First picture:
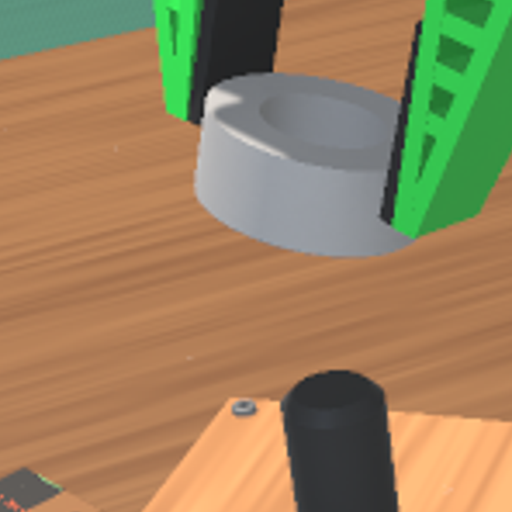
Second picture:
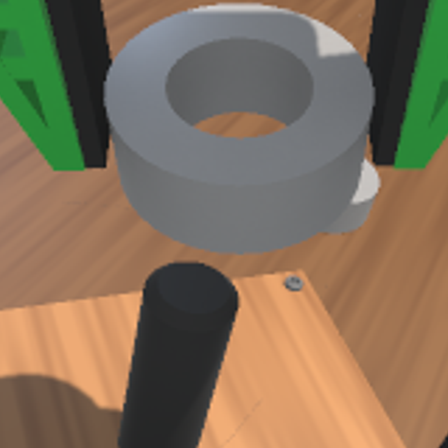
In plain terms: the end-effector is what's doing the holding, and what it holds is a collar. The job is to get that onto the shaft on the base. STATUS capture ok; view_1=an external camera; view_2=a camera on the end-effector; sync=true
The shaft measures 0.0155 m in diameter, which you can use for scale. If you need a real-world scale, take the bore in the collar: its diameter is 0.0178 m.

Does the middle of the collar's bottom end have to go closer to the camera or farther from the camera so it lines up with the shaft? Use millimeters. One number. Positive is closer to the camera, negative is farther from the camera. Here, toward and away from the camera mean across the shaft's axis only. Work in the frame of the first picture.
+3.3
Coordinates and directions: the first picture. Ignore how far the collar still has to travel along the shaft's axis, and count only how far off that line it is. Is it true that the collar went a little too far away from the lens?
Yes
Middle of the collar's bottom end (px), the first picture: (310, 205)
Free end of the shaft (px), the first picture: (331, 389)
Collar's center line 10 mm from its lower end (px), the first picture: (321, 138)
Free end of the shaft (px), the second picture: (193, 286)
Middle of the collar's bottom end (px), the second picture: (240, 158)
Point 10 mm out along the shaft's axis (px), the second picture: (204, 240)
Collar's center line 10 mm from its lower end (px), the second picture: (240, 101)
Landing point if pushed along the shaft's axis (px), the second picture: (205, 300)
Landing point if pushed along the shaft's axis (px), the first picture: (333, 378)
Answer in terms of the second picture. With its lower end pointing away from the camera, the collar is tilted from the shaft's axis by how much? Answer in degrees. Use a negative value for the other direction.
+12.3
